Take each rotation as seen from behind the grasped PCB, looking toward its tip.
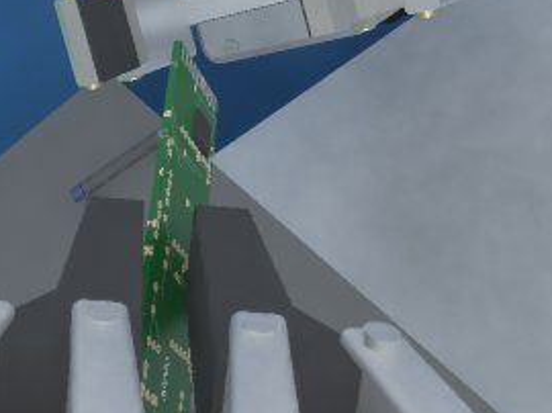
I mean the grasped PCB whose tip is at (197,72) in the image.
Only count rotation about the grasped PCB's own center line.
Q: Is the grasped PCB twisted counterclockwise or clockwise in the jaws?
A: Counterclockwise
